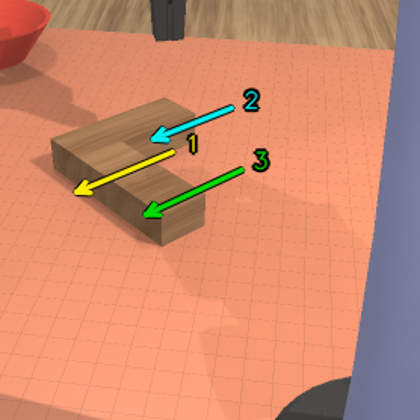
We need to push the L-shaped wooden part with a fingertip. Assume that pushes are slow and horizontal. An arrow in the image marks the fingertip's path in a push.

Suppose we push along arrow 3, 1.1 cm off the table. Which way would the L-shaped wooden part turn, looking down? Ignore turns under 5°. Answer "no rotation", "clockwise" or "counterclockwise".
clockwise
